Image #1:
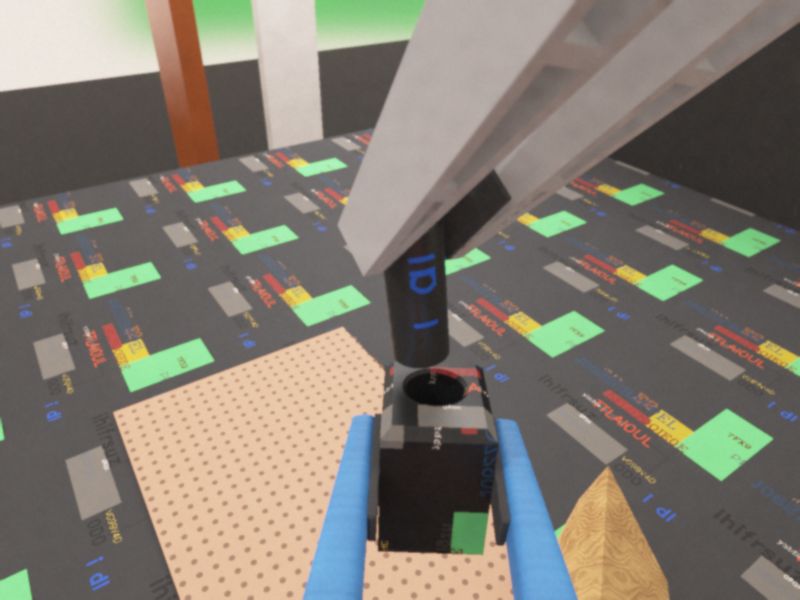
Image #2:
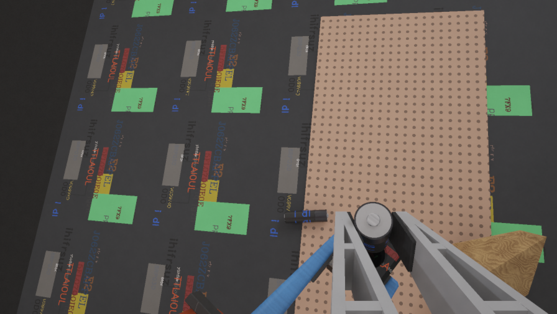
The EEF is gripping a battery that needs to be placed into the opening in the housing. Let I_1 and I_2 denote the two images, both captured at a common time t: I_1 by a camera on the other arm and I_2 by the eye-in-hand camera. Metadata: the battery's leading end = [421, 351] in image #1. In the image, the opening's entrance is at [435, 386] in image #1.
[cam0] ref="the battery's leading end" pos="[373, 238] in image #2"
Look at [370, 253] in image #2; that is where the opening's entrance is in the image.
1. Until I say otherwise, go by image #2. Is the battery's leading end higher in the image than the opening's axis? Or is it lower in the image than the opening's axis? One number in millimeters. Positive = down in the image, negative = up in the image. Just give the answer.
-6.6
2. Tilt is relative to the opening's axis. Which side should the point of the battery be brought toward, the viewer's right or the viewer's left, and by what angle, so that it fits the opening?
The viewer's left, 8.8°
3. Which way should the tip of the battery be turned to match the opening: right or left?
Left
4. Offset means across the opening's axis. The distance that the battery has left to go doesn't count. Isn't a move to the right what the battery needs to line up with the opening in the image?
No
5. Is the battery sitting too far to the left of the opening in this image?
No
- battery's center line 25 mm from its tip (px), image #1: [414, 264]
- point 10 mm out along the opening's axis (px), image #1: [437, 351]
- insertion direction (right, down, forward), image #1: [-0.03, 0.90, 0.44]
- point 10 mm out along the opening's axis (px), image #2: [373, 251]
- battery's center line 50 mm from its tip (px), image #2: [373, 220]
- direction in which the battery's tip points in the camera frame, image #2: [0.26, 0.34, 0.90]
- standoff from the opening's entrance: 6.5 mm
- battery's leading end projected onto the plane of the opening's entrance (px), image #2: [371, 240]
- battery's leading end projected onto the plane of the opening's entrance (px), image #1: [420, 373]
